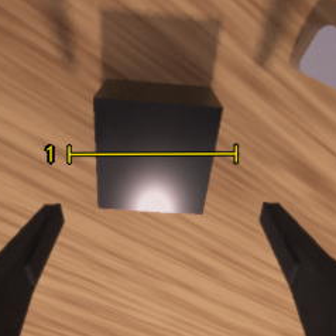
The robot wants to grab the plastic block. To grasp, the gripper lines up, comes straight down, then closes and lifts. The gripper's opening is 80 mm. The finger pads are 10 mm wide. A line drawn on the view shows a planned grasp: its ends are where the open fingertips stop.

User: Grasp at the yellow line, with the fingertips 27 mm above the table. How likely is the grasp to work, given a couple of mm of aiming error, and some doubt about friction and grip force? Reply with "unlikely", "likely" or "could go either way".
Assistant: likely
